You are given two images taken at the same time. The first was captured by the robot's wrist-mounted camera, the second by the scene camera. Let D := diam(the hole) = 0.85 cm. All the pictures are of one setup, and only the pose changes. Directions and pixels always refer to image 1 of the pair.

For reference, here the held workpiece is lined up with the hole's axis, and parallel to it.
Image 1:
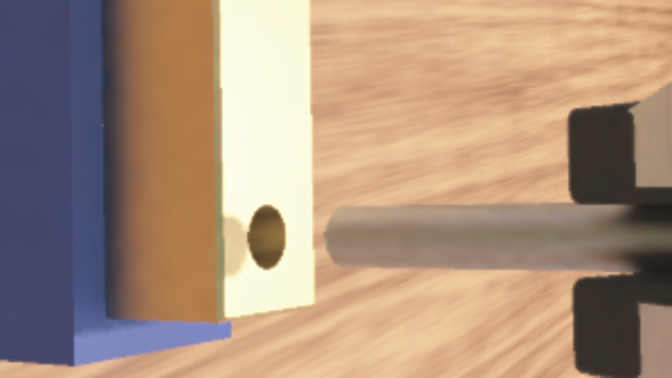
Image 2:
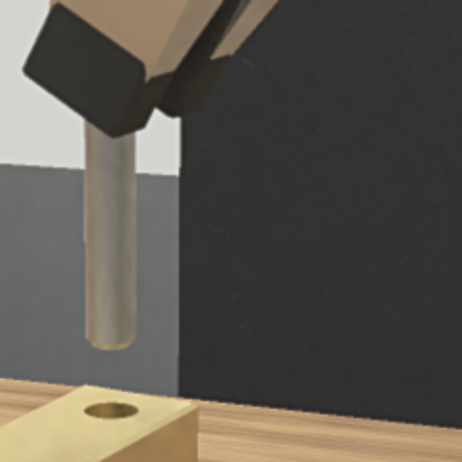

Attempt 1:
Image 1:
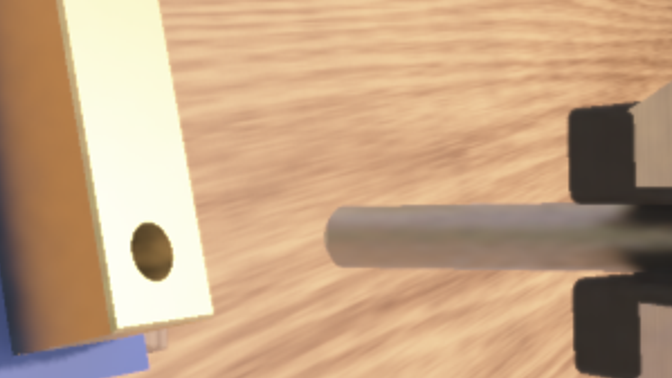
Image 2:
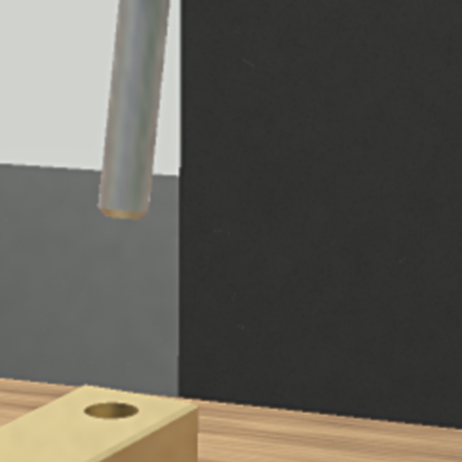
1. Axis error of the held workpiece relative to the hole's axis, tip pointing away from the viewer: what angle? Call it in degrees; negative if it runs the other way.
+2
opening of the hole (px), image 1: (152, 251)
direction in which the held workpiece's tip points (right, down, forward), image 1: [-0.87, 0.03, 0.49]
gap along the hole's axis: 29.4 mm

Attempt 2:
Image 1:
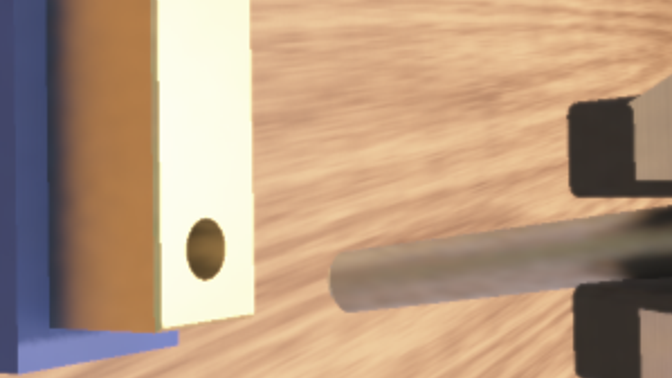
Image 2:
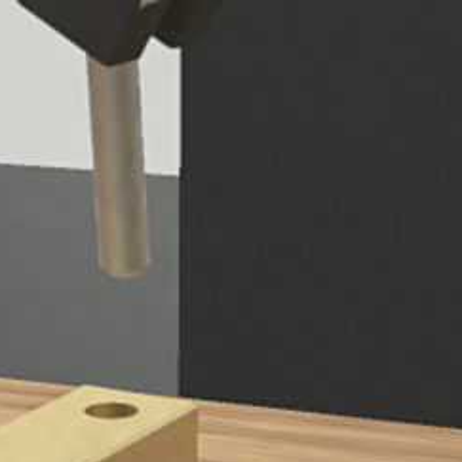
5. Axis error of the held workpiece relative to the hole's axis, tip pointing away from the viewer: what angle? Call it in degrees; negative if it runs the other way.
+1
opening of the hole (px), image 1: (206, 249)
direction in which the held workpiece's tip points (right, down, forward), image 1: [-0.86, 0.15, 0.49]
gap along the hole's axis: 21.1 mm
